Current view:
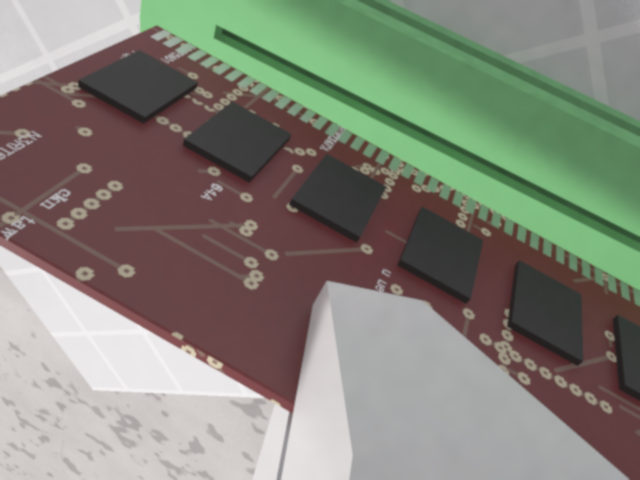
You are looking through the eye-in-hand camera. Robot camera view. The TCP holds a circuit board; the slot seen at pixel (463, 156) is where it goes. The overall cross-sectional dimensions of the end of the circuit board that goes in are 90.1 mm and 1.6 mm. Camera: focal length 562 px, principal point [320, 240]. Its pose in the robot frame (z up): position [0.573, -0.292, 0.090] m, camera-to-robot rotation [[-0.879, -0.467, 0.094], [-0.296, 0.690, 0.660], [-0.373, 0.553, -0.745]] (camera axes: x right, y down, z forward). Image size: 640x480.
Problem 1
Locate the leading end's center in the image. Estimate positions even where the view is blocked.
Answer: [427, 178]
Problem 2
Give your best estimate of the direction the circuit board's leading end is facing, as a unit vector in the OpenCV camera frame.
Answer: [0.34, -0.55, 0.77]
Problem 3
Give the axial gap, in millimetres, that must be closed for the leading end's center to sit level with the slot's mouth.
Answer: 11 mm
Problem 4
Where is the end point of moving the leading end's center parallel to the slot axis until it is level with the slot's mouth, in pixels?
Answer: [443, 146]
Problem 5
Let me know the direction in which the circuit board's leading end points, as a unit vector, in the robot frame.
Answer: [0.03, 0.03, -1.00]
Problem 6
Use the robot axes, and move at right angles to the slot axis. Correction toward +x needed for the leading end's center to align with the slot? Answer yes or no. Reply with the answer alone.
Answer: No
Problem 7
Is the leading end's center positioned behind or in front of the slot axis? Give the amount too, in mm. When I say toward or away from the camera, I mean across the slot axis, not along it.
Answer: 0 mm
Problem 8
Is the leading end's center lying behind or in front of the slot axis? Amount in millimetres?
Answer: 0 mm
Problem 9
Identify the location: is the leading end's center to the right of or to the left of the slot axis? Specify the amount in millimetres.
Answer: Left, 4 mm
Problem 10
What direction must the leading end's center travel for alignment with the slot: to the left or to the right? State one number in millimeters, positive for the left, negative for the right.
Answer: -4
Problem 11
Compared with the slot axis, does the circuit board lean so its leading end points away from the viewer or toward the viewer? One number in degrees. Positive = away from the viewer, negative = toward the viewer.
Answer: 2
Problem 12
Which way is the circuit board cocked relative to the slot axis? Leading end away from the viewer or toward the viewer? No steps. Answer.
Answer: Away
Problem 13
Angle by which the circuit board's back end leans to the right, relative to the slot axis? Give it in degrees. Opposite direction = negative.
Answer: 2
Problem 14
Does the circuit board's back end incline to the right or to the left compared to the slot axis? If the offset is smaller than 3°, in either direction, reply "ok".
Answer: ok
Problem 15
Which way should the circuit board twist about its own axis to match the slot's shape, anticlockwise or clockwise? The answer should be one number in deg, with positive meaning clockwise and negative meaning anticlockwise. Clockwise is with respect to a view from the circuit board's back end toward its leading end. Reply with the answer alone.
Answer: -3
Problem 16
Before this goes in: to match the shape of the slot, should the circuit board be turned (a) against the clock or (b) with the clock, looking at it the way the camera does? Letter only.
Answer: a
